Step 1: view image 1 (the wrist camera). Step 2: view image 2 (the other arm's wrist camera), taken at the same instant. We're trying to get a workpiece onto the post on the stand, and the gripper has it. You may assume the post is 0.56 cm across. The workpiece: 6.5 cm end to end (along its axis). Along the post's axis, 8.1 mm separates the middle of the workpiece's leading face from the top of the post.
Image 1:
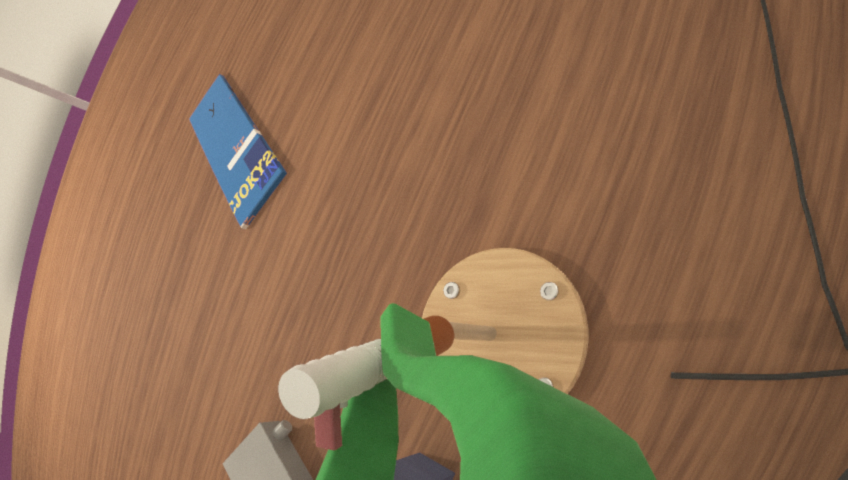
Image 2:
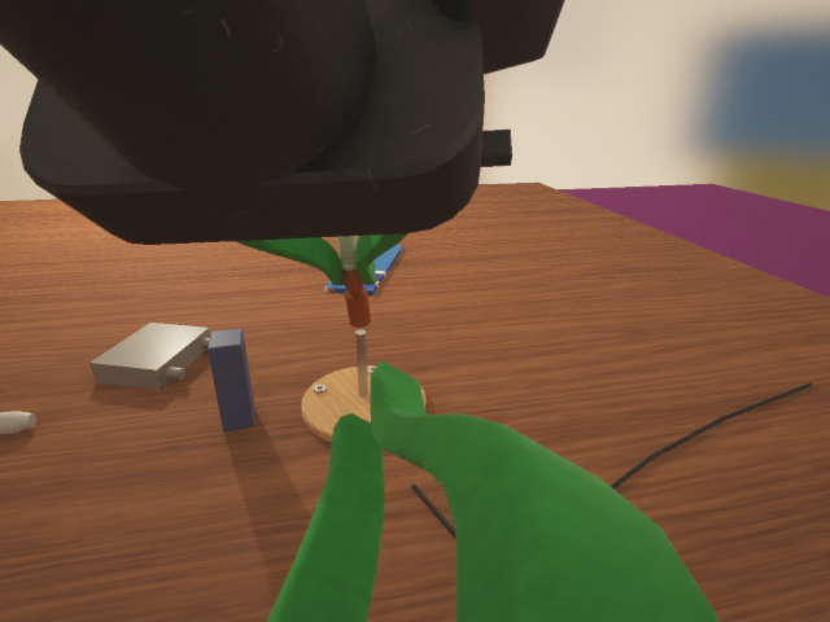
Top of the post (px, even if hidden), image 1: [441, 329]
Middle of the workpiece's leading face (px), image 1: [436, 334]
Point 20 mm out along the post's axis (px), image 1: [406, 326]
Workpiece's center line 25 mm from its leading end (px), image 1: [399, 350]
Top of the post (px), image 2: [360, 332]
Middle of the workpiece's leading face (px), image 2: [360, 321]
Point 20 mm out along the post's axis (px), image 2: [359, 297]
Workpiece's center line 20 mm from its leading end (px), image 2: [355, 289]
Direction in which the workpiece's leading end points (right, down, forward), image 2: [0.06, 0.80, 0.60]
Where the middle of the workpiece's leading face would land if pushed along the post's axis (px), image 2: [361, 335]
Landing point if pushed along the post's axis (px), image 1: [449, 335]

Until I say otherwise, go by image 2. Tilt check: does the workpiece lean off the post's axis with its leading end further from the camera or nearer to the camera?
Further

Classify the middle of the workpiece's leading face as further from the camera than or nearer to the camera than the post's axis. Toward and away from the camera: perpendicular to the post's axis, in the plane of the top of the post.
Nearer

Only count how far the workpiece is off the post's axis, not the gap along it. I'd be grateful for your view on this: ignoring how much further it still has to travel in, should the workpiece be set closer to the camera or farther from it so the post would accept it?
farther

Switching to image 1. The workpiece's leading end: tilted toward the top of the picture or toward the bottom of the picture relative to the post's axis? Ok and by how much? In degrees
11 degrees up
